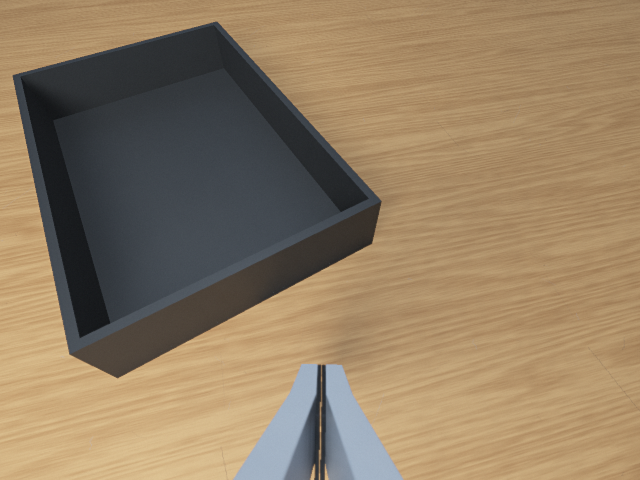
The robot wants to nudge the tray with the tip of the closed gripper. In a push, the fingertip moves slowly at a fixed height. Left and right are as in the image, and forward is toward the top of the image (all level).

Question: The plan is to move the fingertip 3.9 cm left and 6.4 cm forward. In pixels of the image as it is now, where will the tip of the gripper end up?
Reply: (231, 238)

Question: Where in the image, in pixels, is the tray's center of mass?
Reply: (184, 162)

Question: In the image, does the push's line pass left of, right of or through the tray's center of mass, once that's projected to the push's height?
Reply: Through it

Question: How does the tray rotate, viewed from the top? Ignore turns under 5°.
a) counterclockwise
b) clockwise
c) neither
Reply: c

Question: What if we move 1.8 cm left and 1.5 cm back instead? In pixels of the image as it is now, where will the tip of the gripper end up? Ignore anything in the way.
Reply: (263, 445)

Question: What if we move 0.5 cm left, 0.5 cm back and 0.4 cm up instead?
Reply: (305, 405)

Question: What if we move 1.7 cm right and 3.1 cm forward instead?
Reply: (365, 308)

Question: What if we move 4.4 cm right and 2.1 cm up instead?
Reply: (474, 378)

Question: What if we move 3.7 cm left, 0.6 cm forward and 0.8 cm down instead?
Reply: (221, 378)
